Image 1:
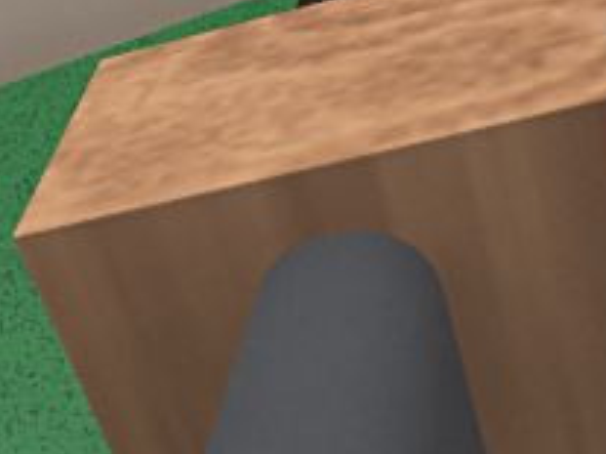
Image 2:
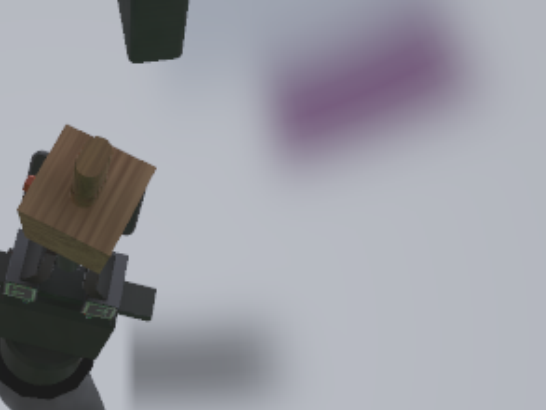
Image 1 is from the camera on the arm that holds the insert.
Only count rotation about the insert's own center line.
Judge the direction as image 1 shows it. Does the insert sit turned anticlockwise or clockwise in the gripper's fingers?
Anticlockwise
